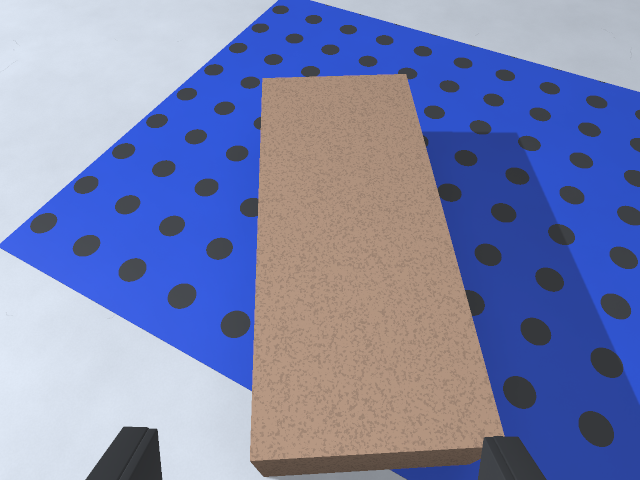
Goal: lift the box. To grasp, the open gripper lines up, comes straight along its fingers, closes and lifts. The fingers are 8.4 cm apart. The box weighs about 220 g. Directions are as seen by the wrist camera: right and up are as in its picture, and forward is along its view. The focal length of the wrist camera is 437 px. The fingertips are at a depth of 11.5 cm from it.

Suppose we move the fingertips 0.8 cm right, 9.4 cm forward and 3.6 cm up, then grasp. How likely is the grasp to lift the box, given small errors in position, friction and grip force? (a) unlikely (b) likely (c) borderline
a
